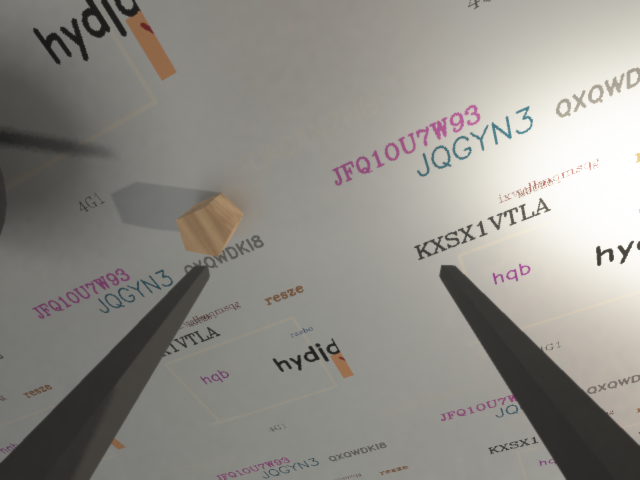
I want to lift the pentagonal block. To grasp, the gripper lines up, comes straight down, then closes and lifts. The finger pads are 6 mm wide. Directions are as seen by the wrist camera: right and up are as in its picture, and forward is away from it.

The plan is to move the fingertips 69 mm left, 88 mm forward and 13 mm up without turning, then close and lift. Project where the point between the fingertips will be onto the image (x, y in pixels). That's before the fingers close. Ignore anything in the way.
[222, 238]

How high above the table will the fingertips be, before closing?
18 mm

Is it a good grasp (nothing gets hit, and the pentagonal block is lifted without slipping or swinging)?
Yes.

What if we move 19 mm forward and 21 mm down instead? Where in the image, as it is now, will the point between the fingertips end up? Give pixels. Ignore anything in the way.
[323, 313]

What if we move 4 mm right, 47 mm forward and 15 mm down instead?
[330, 288]

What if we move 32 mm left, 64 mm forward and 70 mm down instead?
[270, 374]

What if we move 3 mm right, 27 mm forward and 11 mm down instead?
[329, 286]

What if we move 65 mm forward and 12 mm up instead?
[322, 239]

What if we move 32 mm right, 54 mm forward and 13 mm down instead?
[378, 284]

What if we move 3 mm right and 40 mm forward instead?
[328, 262]
